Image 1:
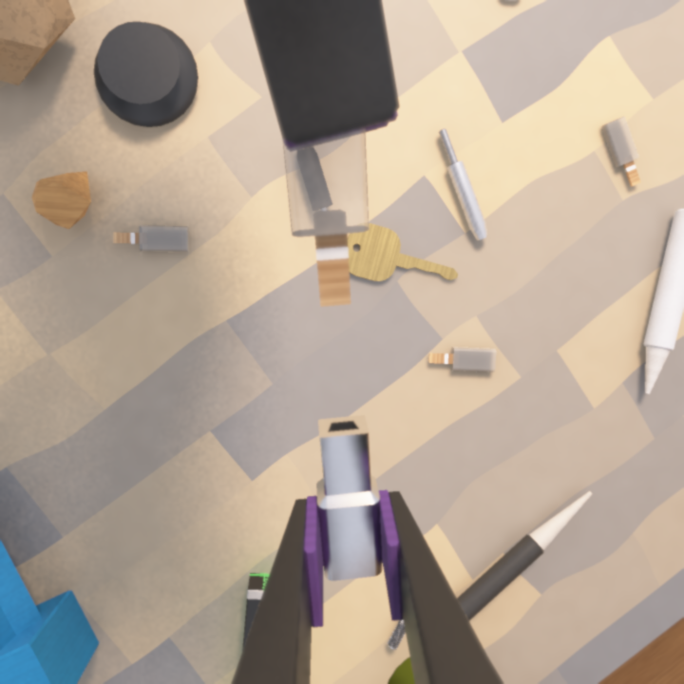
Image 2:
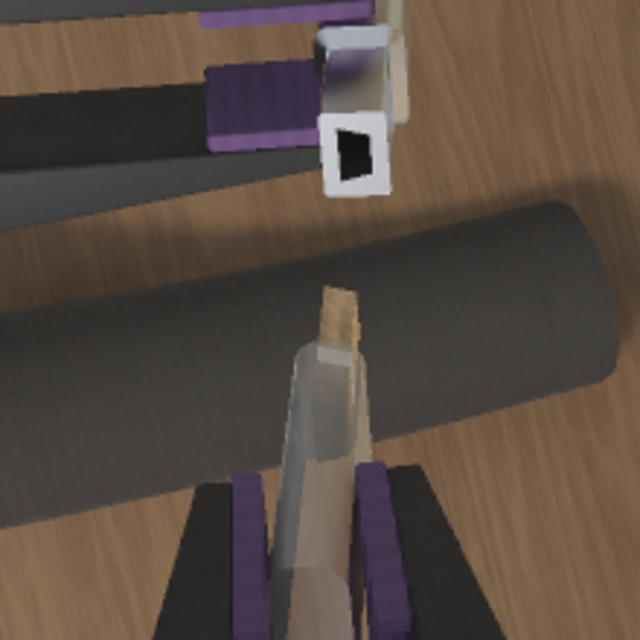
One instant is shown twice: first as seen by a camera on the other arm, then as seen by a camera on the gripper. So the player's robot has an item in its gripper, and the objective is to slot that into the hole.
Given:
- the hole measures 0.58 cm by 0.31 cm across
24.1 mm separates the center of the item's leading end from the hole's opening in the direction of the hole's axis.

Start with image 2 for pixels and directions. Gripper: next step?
It's lined up and straight, so guide it straight in.
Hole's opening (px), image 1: (342, 426)
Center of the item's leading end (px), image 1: (335, 303)
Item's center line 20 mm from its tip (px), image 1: (326, 179)
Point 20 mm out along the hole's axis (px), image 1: (336, 326)
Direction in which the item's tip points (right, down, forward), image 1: [0.06, 0.91, 0.41]
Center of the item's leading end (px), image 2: (342, 310)
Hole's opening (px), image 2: (354, 154)
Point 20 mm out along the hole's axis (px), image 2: (344, 279)
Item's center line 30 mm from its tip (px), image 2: (317, 590)
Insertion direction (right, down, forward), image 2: [0.08, -0.44, 0.89]
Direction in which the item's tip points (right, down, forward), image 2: [0.08, -0.44, 0.89]
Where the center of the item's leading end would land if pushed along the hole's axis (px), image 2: (355, 156)
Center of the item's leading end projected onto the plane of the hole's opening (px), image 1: (343, 426)
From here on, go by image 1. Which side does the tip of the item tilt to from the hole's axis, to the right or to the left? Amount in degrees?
0 degrees
